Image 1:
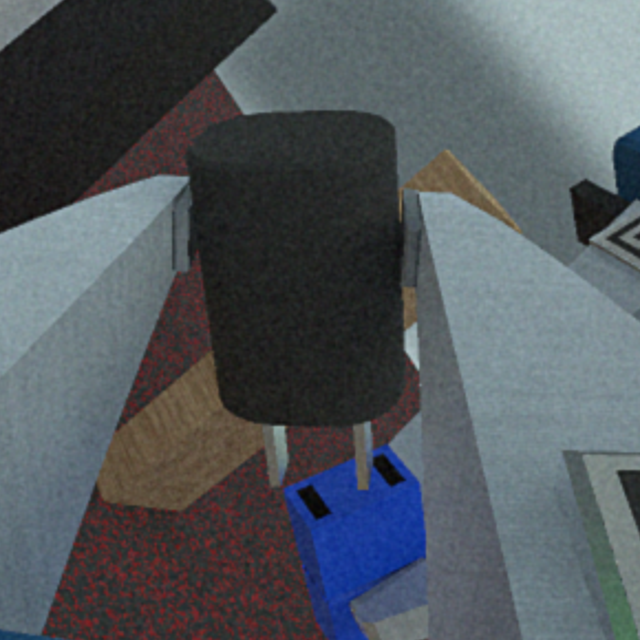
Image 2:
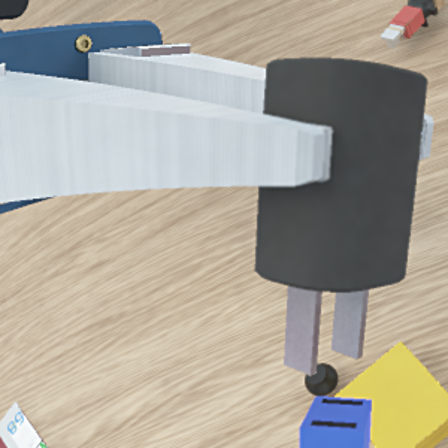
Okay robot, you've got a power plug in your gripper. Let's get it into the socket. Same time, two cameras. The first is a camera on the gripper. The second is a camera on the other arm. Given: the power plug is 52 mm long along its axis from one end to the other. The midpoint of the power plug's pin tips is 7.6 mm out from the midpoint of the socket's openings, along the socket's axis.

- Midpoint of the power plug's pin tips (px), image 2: [323, 362]
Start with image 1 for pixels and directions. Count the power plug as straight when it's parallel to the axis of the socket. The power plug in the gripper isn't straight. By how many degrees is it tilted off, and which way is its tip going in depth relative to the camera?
5.5°, tip toward the camera
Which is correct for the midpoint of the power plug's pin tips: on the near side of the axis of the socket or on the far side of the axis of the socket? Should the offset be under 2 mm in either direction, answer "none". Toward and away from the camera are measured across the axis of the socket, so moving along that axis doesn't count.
Near side
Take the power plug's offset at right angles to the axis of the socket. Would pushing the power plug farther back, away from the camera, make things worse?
No
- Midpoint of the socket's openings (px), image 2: [338, 412]
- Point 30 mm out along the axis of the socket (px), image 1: [322, 330]
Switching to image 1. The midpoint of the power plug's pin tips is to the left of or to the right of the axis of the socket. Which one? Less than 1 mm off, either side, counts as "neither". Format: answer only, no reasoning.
Left
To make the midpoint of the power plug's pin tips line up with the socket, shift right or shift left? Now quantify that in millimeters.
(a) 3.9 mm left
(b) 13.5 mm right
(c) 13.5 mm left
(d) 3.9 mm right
d
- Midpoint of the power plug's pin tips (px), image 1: [322, 476]
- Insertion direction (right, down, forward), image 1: [0.14, 0.87, 0.48]
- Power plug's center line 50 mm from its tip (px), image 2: [347, 78]
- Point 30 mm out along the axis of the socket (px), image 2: [343, 239]
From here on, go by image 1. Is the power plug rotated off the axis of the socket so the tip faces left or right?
Left
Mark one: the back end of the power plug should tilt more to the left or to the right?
left
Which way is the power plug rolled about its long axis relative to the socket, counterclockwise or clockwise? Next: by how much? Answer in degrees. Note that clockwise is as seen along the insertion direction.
Clockwise, 33.1 degrees
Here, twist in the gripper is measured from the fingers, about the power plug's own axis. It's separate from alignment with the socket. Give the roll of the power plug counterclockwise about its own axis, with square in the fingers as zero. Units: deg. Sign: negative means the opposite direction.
-5.4
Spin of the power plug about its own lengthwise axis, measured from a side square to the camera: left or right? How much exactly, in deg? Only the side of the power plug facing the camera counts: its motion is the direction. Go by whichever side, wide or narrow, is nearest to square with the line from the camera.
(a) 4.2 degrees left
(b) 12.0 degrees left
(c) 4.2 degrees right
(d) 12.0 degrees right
b
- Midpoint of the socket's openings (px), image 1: [350, 485]
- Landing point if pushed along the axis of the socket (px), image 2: [323, 402]
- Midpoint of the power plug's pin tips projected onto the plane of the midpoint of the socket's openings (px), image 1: [329, 512]
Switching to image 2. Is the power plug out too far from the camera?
Yes
